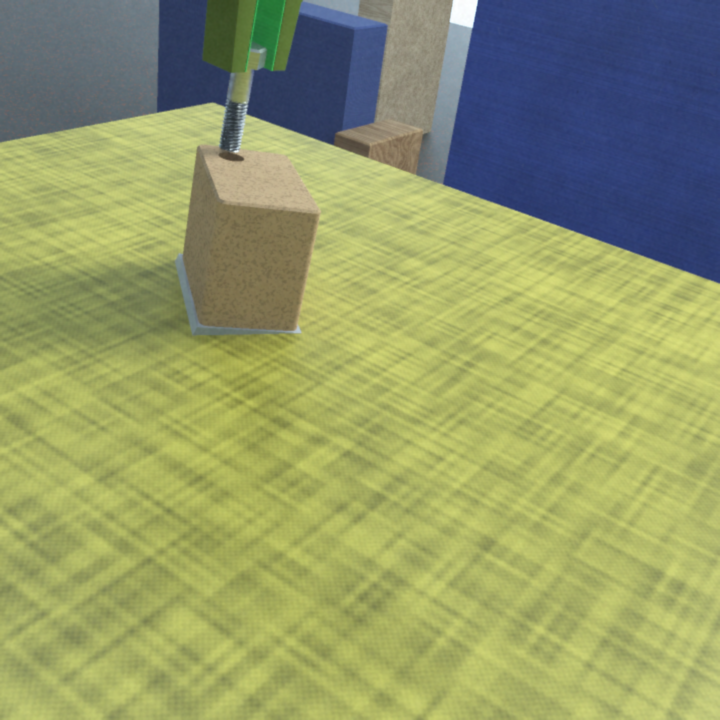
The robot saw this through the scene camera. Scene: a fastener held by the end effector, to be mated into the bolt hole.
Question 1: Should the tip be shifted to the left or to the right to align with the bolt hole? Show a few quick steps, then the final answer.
Tip at [229, 148], bolt hole at [231, 157]
Gap along the axis ≈ 1.7 mm
Pushed straight in, it lands at [228, 153]
Its miss has a component of 3.6 px to the left
Scale that way ≈ 2.78 px/mm
Offset = 3.6 / 2.78 = 1.3 mm
Answer: Right

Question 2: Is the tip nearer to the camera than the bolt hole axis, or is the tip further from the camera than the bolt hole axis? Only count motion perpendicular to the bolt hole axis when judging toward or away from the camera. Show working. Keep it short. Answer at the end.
Tip at [229, 148], bolt hole at [231, 157]
Gap along the axis ≈ 1.7 mm
Pushed straight in, it lands at [228, 153]
Its miss has a component of 2.9 px further from the camera
Scale that way ≈ 0.84 px/mm
Offset = 2.9 / 0.84 = 3.5 mm
Answer: Further

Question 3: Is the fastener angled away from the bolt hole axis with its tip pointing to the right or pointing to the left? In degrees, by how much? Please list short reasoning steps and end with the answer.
Tip at [229, 148]
20 mm back along its center line: [238, 95]
If it were straight, that would be at [237, 94]
The difference has a component of 1.3 px to the right
At about 2.87 px/mm, that's 1.3 / 2.87 = 0.5 mm
Its rear end leans asin(0.5 / 20) = 1° that way, so its tip points to the left
Answer: Left, 1°

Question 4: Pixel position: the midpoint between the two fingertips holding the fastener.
[244, 65]
